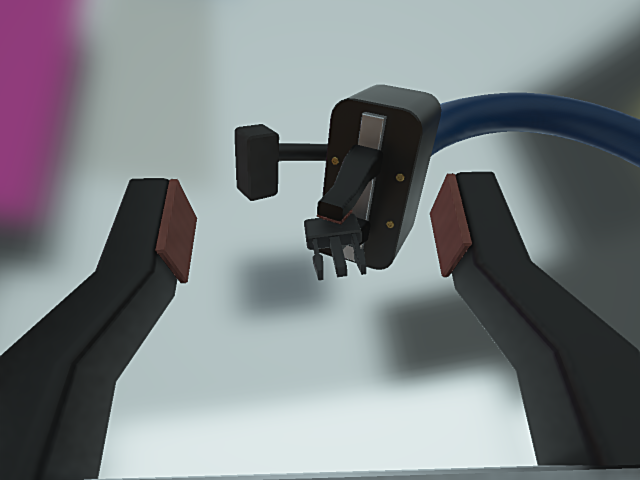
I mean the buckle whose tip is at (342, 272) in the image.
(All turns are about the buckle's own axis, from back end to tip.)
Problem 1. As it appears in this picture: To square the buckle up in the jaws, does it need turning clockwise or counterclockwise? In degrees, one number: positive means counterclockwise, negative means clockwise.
-10
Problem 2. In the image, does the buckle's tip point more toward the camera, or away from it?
Toward
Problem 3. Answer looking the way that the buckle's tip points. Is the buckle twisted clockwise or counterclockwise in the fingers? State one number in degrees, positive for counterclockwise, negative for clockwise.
-10
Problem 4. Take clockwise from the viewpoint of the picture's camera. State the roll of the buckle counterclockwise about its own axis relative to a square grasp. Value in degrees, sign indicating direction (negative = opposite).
10
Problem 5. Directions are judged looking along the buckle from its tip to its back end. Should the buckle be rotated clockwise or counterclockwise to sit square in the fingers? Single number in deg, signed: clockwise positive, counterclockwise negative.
10
